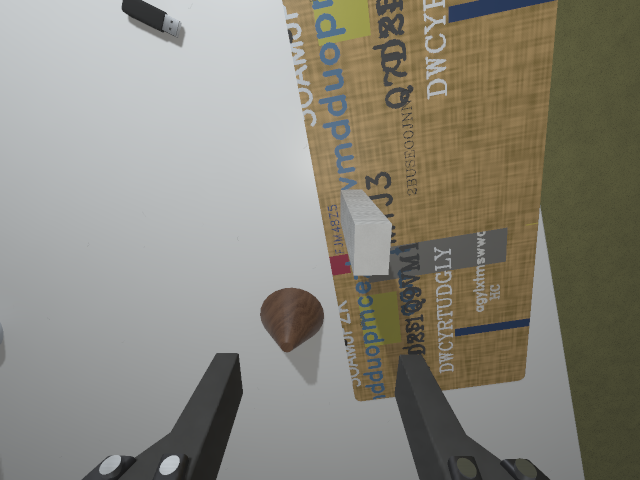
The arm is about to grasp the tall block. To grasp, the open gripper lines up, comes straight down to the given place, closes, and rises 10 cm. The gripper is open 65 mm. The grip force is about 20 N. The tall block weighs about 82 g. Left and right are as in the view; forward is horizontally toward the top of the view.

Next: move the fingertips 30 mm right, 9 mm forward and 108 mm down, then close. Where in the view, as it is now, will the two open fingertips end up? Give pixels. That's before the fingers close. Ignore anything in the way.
(316, 254) and (400, 255)

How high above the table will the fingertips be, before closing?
84 mm

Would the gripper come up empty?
No.
